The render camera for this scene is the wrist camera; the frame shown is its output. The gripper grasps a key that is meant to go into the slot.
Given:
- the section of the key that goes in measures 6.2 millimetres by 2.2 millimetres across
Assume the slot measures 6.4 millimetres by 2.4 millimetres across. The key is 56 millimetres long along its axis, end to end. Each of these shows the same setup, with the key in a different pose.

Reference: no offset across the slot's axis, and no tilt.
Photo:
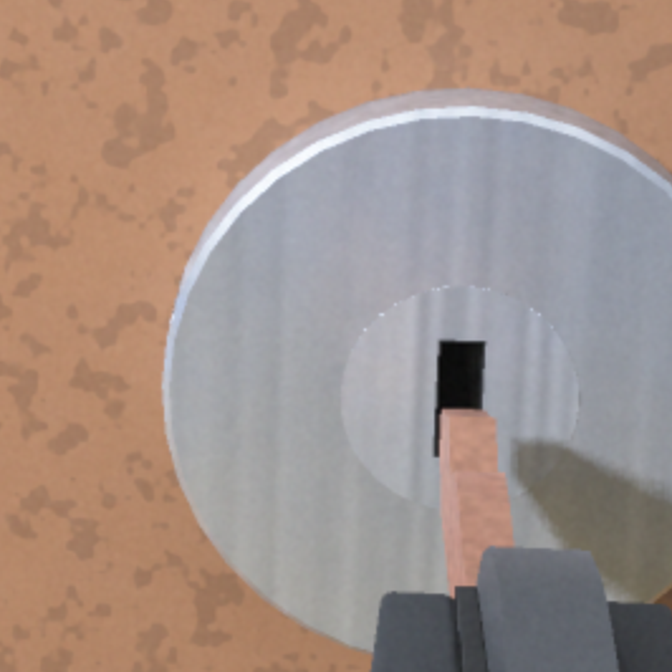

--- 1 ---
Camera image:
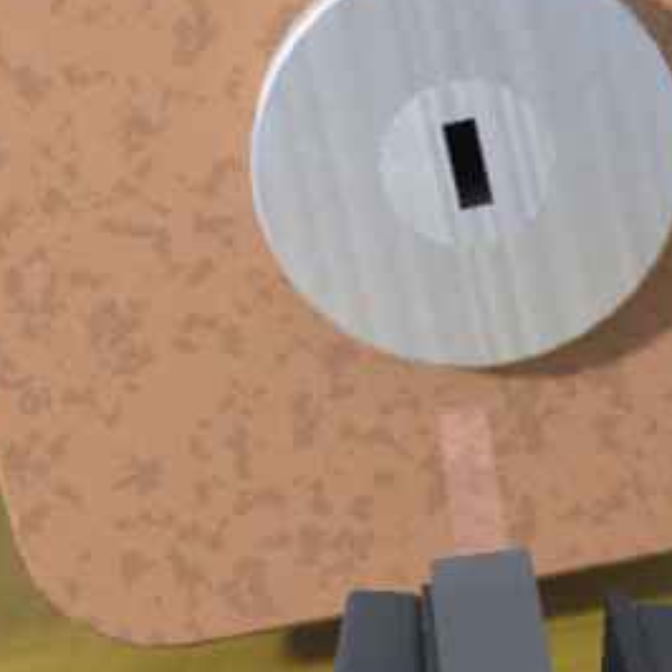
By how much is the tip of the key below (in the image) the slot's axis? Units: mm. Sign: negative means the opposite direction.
0.5

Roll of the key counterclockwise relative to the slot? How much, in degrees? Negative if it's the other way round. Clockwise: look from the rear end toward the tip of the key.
-4

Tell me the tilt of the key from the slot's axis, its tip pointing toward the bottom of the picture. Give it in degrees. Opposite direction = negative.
0
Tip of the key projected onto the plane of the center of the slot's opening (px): [428, 169]
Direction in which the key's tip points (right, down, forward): [0.08, -0.27, 0.96]

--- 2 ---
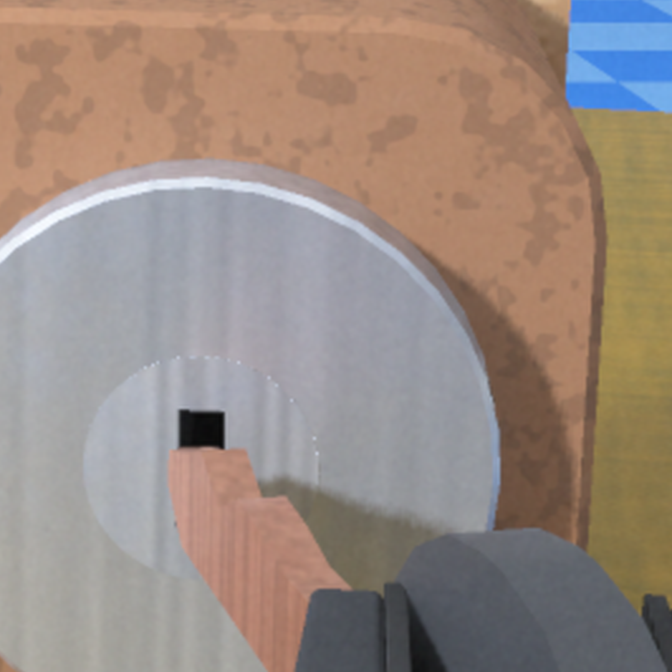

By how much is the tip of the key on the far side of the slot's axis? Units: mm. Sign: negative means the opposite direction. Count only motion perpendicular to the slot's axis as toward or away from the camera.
-1.5

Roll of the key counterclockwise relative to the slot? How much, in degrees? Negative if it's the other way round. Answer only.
0

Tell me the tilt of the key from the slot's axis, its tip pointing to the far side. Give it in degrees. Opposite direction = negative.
4
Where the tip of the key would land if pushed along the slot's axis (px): [194, 439]
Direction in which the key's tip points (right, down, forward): [-0.22, -0.21, 0.95]

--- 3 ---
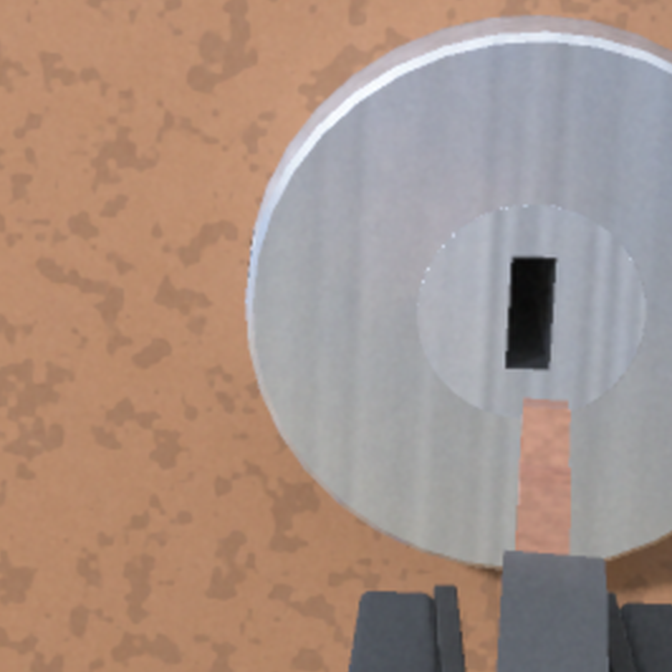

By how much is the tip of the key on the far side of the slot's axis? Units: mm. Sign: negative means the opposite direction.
1.6

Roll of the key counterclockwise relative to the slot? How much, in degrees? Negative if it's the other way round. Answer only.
0

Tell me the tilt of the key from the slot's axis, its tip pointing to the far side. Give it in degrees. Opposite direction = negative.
1
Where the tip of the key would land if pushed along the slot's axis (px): [528, 341]
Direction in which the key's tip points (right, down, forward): [0.17, -0.28, 0.94]

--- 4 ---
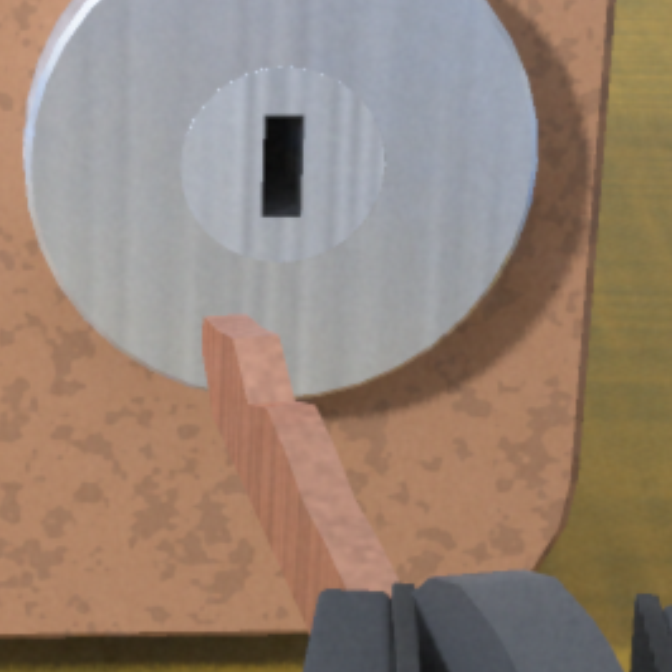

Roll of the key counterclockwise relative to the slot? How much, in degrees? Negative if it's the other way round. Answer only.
0

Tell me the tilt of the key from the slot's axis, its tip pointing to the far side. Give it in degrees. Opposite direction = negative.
-6
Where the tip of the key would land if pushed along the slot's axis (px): [189, 168]
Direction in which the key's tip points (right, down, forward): [-0.18, -0.39, 0.90]

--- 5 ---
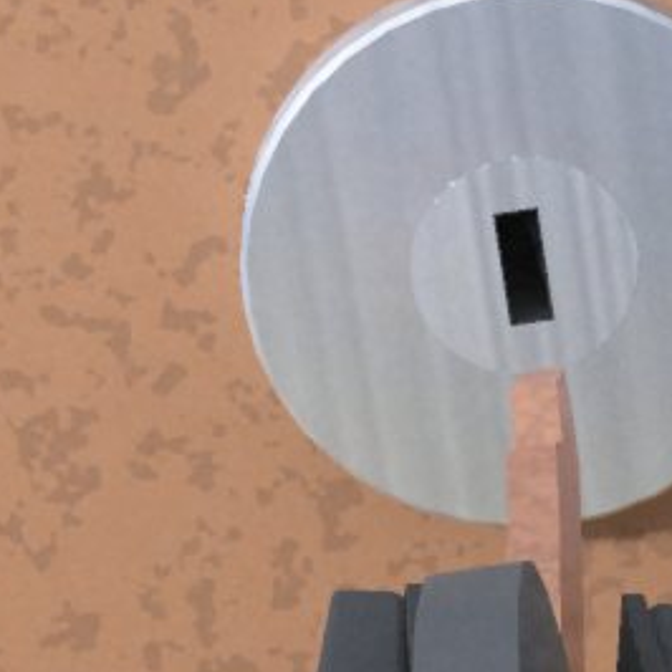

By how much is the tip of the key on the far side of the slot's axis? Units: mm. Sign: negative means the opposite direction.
2.6

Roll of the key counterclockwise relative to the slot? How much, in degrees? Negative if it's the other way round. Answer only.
3

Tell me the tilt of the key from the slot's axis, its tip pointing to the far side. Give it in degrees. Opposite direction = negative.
-2
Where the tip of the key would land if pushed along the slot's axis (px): [526, 312]
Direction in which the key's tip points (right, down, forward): [0.17, -0.32, 0.93]

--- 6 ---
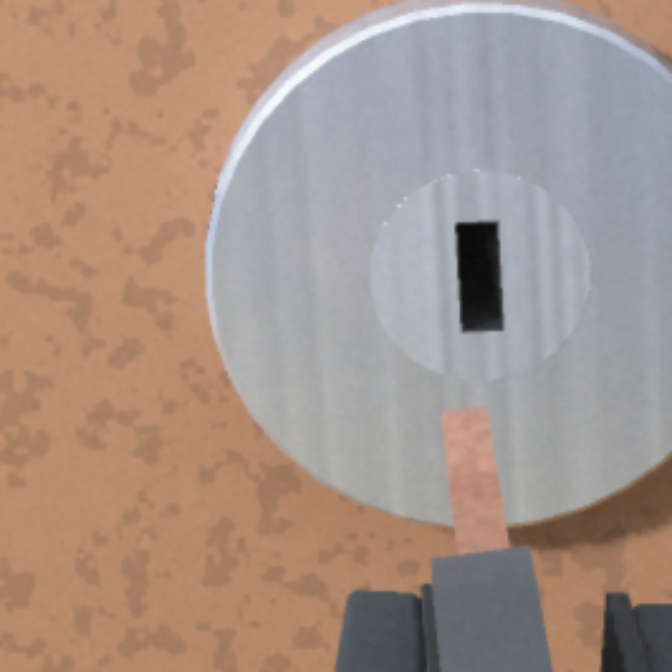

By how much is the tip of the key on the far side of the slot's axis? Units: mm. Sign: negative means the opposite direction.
2.8

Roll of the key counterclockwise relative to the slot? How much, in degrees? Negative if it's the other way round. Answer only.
5

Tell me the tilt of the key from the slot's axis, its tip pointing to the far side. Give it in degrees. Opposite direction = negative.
0
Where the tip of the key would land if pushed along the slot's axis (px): [452, 328]
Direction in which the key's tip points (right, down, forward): [0.09, -0.26, 0.96]
